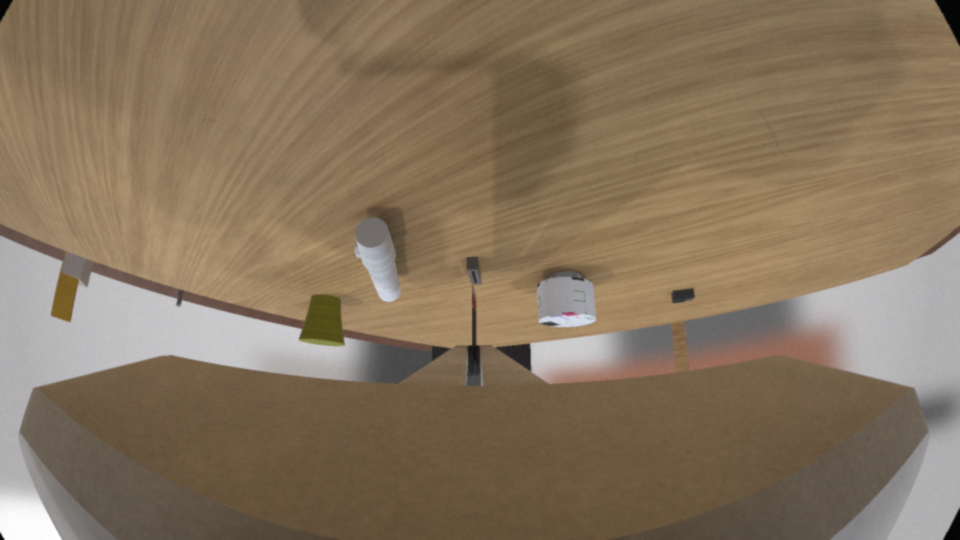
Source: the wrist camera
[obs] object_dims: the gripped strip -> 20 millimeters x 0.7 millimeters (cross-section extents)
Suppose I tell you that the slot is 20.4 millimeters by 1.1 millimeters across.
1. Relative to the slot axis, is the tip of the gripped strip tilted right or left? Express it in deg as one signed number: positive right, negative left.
0
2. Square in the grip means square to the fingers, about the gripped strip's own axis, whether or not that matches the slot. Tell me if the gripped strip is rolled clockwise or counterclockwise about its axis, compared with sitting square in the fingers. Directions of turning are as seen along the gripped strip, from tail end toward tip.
Counterclockwise
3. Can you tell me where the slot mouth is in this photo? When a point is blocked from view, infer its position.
(474, 277)
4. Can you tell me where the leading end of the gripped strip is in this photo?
(474, 290)
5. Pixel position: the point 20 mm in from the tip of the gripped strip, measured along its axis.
(474, 327)
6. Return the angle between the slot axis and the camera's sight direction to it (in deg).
71
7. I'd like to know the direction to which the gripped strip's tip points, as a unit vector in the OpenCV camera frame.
[0.00, -0.95, 0.32]
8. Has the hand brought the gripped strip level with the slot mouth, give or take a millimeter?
No
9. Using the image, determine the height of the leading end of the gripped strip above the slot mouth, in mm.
7
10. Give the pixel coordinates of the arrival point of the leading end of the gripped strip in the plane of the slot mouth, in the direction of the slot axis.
(474, 277)
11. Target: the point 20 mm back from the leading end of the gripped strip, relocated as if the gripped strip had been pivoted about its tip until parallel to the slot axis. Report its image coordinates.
(474, 327)
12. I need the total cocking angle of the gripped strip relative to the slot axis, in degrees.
0
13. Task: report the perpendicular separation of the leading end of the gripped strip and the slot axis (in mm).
0
